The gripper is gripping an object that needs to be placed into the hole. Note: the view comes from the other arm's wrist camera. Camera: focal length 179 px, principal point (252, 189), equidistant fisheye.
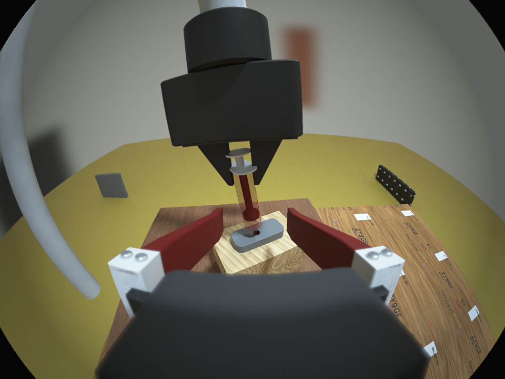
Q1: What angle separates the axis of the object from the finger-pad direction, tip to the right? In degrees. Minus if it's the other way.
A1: +4
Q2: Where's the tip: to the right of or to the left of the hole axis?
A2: left
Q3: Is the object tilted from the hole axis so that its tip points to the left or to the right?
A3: right
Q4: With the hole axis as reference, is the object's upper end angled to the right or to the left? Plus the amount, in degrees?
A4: 8 degrees left
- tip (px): (255, 232)
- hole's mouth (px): (256, 232)
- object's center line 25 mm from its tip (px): (251, 217)
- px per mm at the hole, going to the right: 0.8
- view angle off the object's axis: 48 degrees
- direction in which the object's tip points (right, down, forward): [0.17, 0.86, 0.48]
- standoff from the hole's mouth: 1.2 mm
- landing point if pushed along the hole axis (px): (255, 233)
